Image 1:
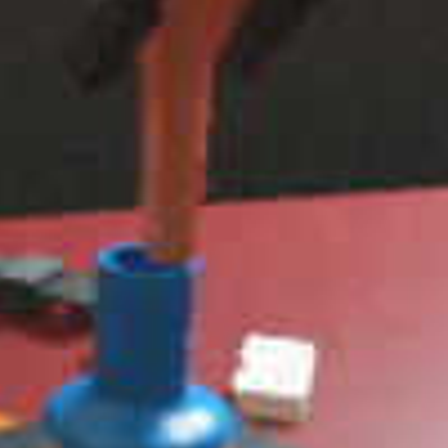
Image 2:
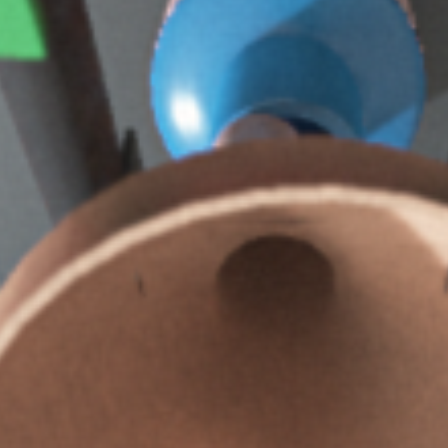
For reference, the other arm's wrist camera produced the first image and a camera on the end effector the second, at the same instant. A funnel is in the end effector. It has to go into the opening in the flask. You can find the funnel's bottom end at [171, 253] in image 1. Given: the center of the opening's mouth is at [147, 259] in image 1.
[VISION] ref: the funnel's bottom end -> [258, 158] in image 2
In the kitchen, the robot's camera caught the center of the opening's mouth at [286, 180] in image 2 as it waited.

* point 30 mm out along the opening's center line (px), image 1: [157, 112]
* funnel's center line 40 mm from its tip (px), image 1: [174, 56]
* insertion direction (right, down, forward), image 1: [-0.06, 0.93, 0.36]
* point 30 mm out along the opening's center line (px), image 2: [283, 285]
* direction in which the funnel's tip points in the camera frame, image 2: [-0.10, -0.52, 0.85]
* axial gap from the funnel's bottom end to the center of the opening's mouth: 1.8 mm
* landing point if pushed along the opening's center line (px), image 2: [258, 153]
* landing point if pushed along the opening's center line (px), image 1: [170, 262]
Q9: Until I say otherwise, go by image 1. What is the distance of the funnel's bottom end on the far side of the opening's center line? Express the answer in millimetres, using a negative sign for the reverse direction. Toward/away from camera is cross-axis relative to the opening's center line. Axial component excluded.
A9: -1.2
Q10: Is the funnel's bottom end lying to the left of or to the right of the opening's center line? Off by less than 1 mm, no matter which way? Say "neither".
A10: right
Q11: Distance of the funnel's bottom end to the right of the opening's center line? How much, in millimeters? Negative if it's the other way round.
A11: 4.6
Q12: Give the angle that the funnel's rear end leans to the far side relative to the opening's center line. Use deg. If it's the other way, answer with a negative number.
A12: -3
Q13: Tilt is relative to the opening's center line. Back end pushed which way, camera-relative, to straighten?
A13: Away from the camera.
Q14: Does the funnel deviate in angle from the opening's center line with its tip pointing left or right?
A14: right
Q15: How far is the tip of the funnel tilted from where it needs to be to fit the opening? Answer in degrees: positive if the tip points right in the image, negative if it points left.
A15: +3°
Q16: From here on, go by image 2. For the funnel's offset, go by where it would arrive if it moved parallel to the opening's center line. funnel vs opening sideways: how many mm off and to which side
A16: 3.6 mm, left
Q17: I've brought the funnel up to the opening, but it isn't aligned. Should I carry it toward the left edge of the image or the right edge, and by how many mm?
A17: The right edge, 3.6 mm
